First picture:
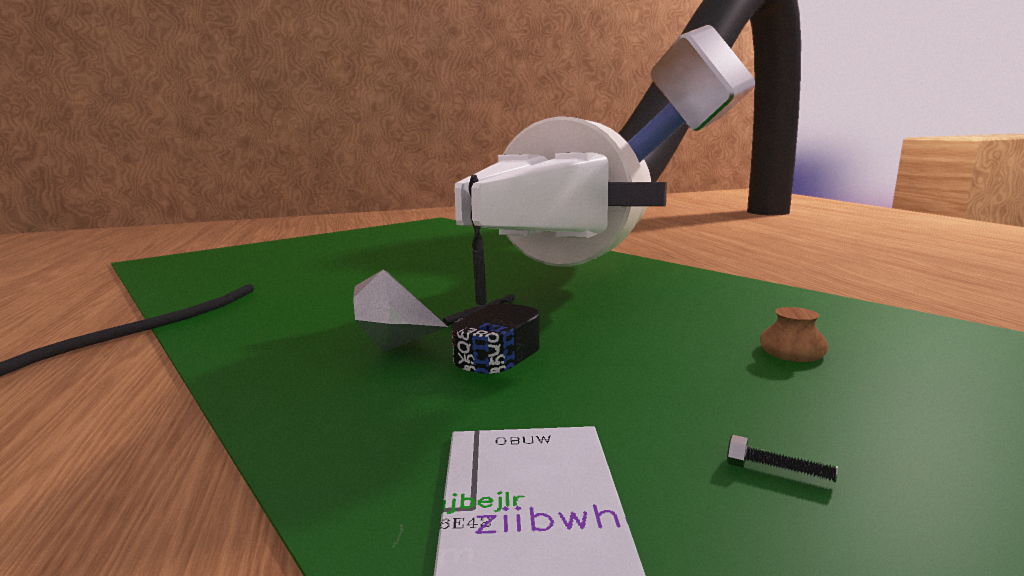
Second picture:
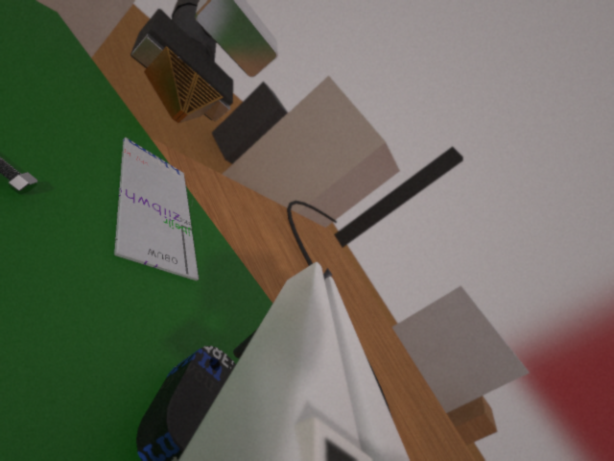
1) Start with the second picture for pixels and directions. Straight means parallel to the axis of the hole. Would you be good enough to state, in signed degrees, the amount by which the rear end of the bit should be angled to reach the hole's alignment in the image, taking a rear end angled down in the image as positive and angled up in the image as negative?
+6°

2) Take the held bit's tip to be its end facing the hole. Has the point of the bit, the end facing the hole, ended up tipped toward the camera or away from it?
Toward the camera

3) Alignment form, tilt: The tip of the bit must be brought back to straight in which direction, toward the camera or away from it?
The tip must be brought back 4° away from the camera.

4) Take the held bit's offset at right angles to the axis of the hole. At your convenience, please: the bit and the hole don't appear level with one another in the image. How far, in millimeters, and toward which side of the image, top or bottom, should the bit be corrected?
Toward the top, 1.9 mm

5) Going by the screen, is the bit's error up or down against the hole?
The error is down on the screen.

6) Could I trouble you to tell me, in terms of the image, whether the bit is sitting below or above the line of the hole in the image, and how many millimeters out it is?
Below, 1.9 mm

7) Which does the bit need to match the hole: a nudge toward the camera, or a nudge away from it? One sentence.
It needs a nudge toward the camera.

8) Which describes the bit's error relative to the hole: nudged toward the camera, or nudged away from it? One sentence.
It's nudged away from the camera.

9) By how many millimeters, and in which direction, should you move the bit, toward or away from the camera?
1.3 mm toward the camera
